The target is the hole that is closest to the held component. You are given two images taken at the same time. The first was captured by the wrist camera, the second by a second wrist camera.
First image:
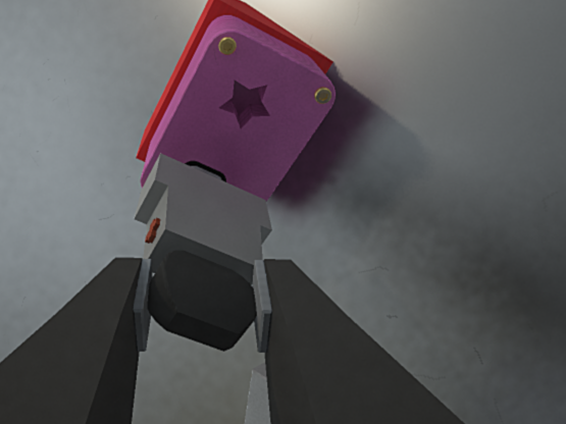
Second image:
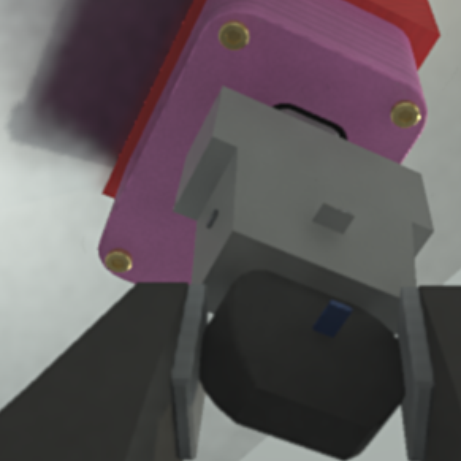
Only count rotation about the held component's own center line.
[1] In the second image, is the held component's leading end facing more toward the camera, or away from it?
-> away
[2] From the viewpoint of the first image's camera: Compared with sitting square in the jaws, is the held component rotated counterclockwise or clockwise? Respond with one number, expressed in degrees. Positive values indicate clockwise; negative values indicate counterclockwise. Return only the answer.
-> 26
